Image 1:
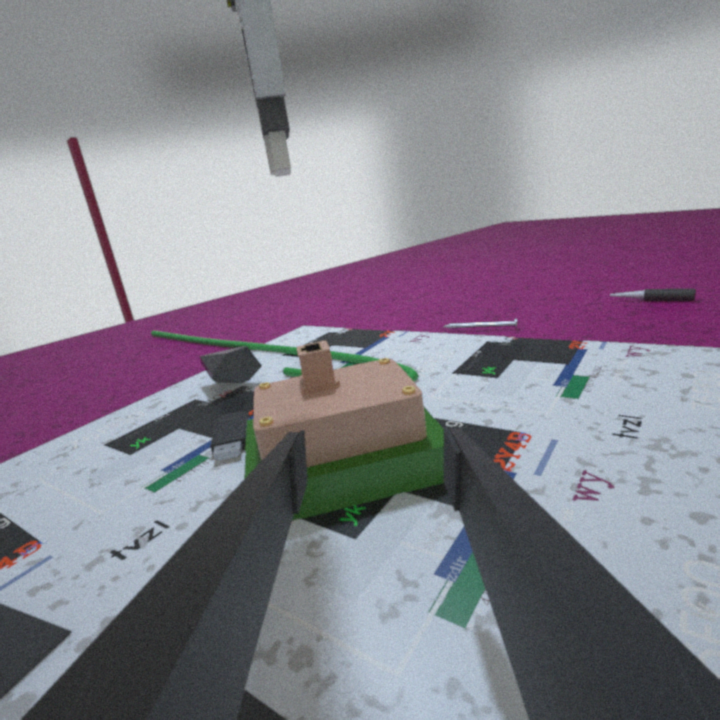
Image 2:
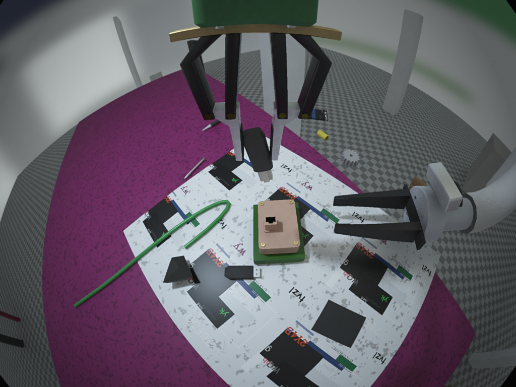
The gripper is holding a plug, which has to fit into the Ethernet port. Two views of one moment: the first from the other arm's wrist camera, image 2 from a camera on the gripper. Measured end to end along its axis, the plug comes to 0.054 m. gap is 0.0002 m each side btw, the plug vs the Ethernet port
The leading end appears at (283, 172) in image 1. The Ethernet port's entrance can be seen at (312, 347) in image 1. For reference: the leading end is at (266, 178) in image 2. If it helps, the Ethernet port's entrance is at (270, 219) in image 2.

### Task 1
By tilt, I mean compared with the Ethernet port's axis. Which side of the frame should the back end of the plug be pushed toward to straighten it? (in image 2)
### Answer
Right

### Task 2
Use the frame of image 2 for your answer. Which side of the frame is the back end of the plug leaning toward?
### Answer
Left

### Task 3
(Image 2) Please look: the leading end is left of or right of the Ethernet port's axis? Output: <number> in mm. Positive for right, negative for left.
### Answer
-2.6

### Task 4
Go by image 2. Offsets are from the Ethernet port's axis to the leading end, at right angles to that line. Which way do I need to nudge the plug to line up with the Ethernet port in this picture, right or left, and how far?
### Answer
Right, 2.6 mm

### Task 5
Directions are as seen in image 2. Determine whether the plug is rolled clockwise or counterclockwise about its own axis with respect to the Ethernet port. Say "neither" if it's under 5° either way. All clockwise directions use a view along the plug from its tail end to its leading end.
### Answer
neither

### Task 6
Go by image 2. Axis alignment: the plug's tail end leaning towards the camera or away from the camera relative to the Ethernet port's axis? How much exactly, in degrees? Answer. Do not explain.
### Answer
0°
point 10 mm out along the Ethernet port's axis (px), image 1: (309, 327)
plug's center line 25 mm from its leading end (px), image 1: (271, 110)
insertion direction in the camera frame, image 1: [0.14, 0.93, 0.33]
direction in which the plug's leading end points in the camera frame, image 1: [0.16, 0.97, 0.16]
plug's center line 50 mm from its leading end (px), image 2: (253, 135)
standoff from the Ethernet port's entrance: 78.0 mm
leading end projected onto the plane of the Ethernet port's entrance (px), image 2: (268, 218)
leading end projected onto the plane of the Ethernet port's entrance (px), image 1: (314, 345)
